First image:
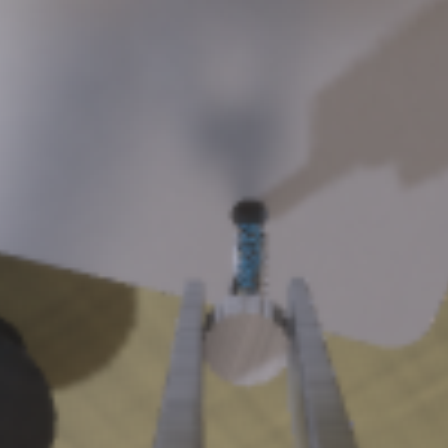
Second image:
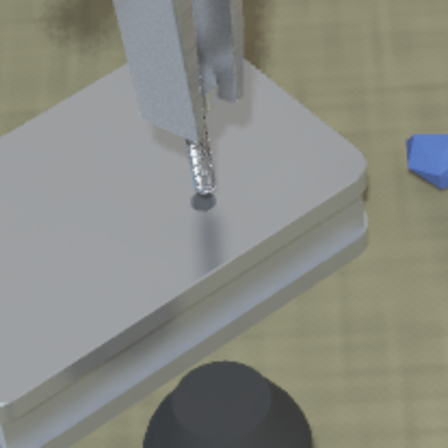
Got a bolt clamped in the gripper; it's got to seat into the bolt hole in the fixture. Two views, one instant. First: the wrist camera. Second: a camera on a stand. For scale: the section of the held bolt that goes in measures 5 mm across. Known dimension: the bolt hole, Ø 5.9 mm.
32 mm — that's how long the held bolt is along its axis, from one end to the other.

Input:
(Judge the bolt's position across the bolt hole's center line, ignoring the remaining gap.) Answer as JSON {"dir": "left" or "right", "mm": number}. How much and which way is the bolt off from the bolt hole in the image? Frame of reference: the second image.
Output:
{"dir": "right", "mm": 0.7}
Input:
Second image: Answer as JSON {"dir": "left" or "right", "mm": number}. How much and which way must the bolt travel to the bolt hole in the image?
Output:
{"dir": "left", "mm": 0.7}
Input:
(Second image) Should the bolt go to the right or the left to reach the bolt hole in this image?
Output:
The left
